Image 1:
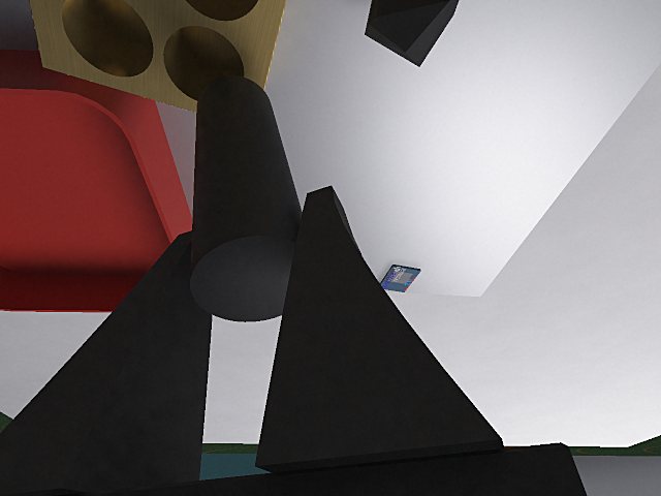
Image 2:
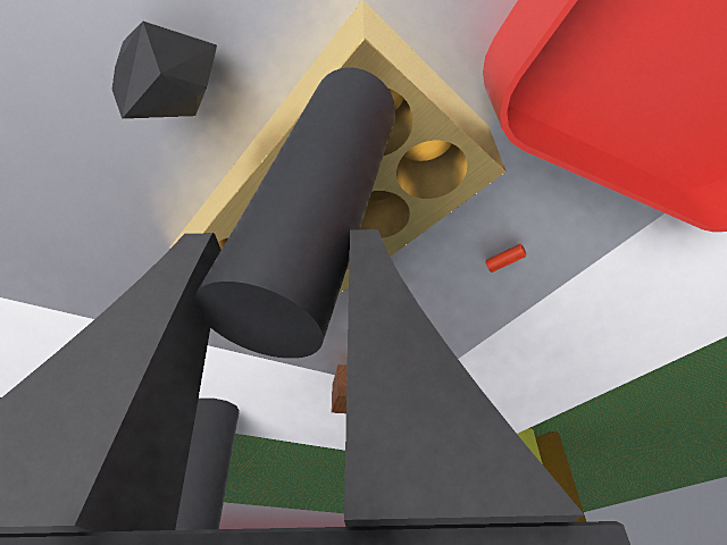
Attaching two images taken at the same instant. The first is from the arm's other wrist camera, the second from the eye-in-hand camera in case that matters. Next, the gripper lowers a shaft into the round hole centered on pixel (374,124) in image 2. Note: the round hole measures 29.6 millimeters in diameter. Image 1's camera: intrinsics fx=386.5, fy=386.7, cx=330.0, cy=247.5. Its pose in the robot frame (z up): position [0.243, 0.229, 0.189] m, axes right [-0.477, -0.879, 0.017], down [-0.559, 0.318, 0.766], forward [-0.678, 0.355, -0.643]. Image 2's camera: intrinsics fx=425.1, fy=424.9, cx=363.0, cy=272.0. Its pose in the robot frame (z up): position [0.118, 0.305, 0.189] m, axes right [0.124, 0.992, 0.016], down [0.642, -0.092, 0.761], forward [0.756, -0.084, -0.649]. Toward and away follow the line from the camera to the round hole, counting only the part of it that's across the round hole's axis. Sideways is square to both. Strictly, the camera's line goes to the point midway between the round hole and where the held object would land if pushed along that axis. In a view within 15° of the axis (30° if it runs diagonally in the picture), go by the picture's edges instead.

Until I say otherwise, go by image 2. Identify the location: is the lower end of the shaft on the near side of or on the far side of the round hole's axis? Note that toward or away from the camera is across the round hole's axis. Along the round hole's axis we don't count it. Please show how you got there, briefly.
Image 2: leading end at (354,109), round hole at (374,124)
Image 1: leading end at (235,113), round hole at (204,67)
Let g be the gap along the axis, d the offset away from image 2's camera, and s the offset to the right in image 2
s ≈ -6.7 mm
In image 2 it looks -5.1 mm out along the axis: 0.51 g + 0.86 d + 0.03 s = -5.1
In image 1 it looks 9.0 mm out along the axis: 0.49 g - 0.48 d + 0.73 s = 9.0
Solving: g = 14.4 mm, d = -14.2 mm
Final answer: near side

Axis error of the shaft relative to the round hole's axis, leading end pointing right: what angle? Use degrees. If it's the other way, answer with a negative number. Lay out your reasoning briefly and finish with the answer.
Leading end at (354,109)
50 mm back along its center line: (310,208)
If it were straight, that would be at (354,209)
The difference has a component of 45.0 px left
At about 3.86 px/mm, that's 45.0 / 3.86 = 11.7 mm
Its rear end leans asin(11.7 / 50) = 14° that way, so its leading end points right
Final answer: 14

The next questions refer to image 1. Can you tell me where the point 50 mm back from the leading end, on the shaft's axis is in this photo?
(245,189)

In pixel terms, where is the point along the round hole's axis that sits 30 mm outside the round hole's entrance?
(187,110)

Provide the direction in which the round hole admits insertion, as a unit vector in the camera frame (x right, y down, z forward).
[-0.02, -0.77, 0.64]

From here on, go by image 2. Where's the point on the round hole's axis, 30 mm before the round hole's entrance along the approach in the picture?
(376,172)

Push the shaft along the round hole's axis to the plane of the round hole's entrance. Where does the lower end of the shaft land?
(354,88)

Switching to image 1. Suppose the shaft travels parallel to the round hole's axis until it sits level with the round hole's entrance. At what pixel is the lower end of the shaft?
(240,93)
